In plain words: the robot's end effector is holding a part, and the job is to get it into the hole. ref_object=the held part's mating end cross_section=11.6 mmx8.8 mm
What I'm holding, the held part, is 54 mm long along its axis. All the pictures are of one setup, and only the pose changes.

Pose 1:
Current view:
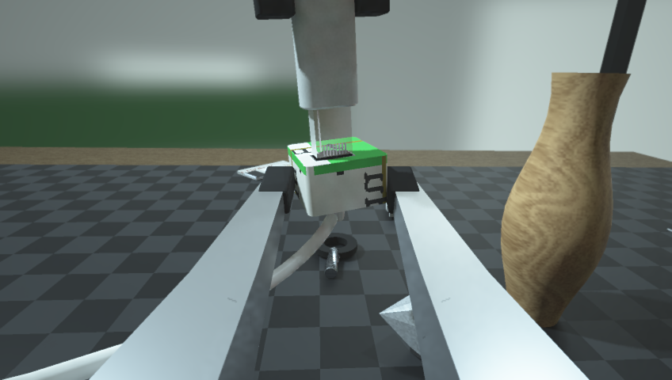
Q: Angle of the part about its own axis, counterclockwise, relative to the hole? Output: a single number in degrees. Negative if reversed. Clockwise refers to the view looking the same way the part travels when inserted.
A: 0.0
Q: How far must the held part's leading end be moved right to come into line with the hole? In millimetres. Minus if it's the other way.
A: 0.0
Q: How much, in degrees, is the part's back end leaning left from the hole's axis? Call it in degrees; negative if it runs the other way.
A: 0.0
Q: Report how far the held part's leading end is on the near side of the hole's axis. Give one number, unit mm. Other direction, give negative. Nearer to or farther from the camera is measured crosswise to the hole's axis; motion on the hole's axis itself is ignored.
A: 0.0
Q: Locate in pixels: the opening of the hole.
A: [332, 155]
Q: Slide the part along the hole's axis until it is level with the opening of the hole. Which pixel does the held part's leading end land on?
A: [332, 155]

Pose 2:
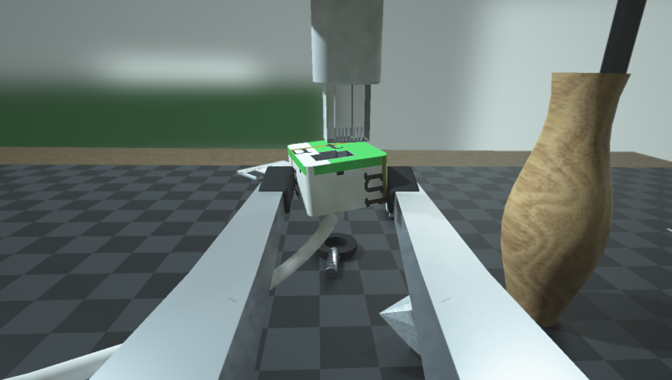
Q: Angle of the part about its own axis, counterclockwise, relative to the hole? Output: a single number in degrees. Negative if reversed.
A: -8.6
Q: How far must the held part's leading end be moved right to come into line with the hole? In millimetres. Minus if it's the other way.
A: -4.4
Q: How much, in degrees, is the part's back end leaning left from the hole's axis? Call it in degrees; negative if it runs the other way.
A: -3.1
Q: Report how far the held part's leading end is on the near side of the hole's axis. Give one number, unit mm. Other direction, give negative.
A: +13.0
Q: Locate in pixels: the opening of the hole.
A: [332, 155]
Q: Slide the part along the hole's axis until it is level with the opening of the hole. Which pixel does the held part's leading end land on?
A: [347, 166]

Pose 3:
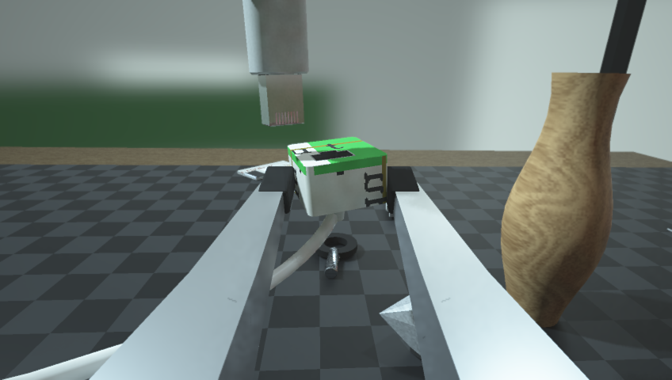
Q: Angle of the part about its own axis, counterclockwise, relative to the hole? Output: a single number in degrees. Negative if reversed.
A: +13.7
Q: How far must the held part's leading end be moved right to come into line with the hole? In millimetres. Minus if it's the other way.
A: +14.6
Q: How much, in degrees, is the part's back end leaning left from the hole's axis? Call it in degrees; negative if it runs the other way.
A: -2.5
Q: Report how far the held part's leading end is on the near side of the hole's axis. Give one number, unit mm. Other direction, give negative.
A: -4.5
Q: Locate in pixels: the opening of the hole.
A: [332, 155]
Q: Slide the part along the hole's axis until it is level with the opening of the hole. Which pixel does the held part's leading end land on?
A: [286, 155]

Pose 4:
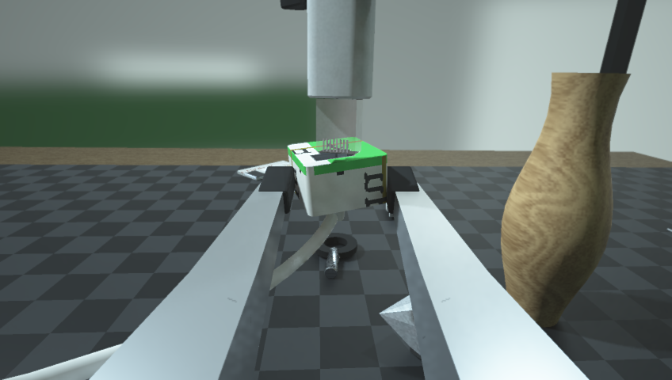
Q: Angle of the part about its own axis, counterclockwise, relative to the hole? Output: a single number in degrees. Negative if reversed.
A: -36.6
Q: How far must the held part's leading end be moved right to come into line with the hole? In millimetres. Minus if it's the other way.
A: -2.1
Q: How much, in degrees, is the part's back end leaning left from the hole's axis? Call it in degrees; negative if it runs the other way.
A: -4.5
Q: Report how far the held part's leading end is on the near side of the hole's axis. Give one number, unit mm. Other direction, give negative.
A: +9.6
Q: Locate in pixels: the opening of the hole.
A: [332, 155]
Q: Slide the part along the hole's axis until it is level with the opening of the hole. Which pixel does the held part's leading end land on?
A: [339, 163]

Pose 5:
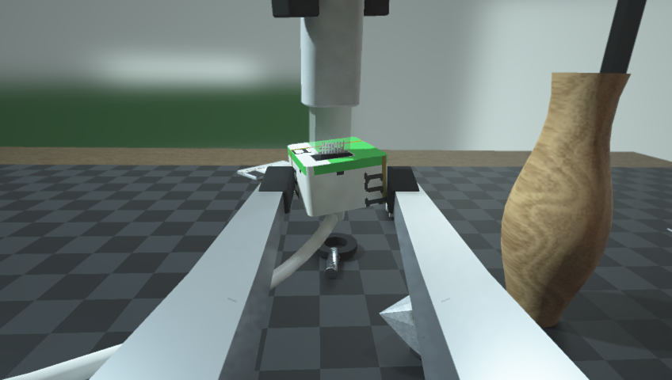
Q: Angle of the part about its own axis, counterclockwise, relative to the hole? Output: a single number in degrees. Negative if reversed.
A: +1.7
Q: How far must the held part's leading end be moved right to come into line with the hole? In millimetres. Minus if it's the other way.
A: +0.8
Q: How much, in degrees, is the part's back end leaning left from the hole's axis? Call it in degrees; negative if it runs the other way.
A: -5.0
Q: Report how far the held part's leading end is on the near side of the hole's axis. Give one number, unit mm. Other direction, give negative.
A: -2.2
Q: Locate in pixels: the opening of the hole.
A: [332, 155]
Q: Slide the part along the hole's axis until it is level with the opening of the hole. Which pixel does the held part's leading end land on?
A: [329, 153]

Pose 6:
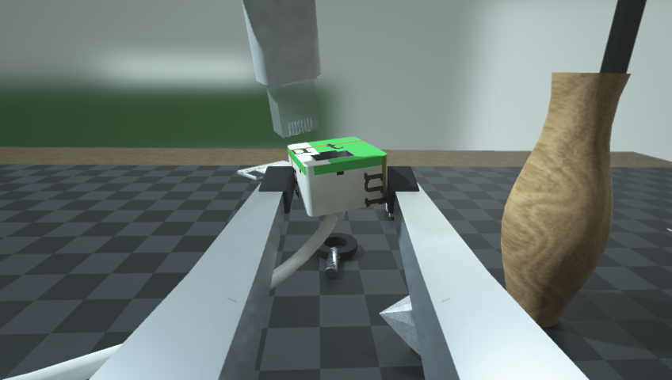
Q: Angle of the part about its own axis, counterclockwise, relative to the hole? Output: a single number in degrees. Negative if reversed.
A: +13.0
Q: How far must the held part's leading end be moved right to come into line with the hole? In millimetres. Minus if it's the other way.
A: +10.3
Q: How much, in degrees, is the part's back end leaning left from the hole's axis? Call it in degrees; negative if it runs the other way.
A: +1.1
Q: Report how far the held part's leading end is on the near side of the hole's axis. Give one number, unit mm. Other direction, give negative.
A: +3.3
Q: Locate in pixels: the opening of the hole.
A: [332, 155]
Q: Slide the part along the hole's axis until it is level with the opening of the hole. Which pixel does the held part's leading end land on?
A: [299, 160]

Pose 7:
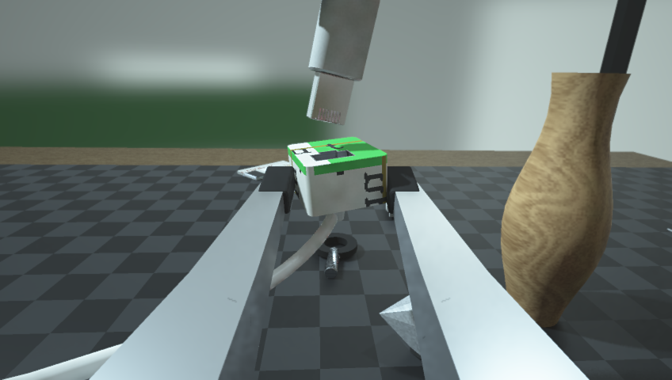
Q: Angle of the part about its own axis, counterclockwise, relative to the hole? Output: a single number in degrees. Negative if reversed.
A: 0.0
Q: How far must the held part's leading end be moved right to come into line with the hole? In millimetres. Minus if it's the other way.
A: +1.5
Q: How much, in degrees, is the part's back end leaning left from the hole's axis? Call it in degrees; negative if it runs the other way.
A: -16.3
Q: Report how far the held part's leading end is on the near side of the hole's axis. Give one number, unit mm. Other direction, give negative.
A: -10.2
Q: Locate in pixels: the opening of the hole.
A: [332, 155]
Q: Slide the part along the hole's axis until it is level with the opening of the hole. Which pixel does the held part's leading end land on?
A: [327, 148]

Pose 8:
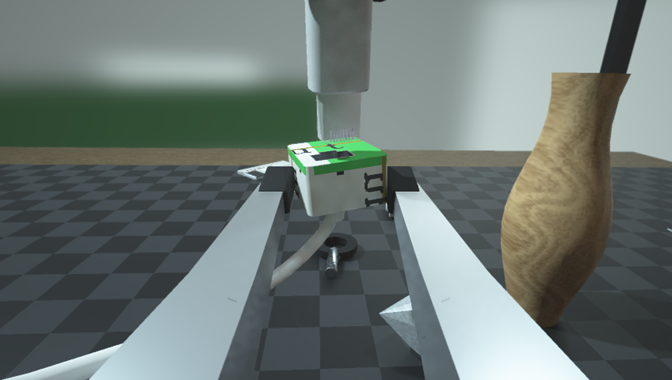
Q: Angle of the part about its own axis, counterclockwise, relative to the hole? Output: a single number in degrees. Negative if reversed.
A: +0.2
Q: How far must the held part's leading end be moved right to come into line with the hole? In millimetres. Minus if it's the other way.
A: -2.3
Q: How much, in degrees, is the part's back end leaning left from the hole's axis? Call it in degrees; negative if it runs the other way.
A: -3.3
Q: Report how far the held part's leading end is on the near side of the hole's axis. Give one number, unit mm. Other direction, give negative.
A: +0.4
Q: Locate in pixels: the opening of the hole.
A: [332, 155]
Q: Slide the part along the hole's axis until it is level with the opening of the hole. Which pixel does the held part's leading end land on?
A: [339, 155]
